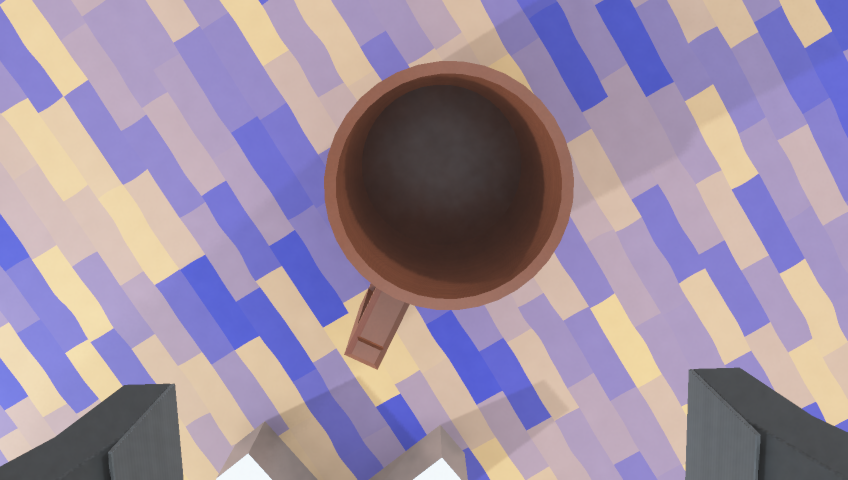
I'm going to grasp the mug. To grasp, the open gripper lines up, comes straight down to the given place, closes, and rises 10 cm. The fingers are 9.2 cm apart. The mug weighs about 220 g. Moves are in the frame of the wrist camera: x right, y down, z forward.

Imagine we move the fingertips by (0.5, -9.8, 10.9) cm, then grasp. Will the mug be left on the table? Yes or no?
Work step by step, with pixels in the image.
Open fingertips: (303, 52) and (584, 44)
Their height above the table: 6.5 cm
Way in: clear.
The fingers overlap it by 3.3 cm from their tips.
They meet a corner or a slope.
That's too steep for friction to hold.
Answer: Yes

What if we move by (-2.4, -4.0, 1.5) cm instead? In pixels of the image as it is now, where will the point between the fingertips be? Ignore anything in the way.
(314, 219)

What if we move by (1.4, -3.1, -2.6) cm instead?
(527, 271)

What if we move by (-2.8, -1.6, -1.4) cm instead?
(263, 359)

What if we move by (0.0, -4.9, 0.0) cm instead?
(433, 167)

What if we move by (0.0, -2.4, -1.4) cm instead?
(434, 309)

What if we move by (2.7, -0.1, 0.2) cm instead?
(577, 427)
